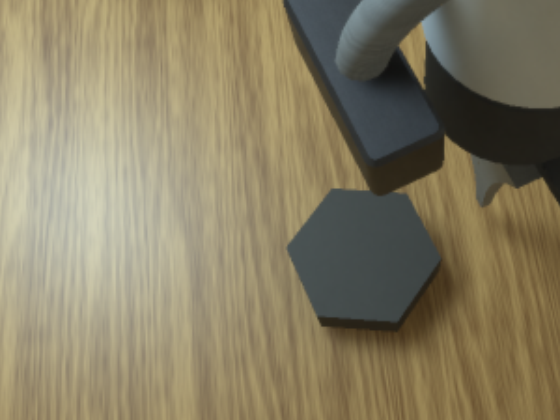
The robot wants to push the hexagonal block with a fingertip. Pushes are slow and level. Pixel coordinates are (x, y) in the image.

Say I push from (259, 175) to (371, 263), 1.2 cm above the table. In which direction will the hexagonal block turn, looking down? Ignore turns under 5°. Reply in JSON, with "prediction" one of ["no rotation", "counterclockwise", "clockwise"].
{"prediction": "no rotation"}
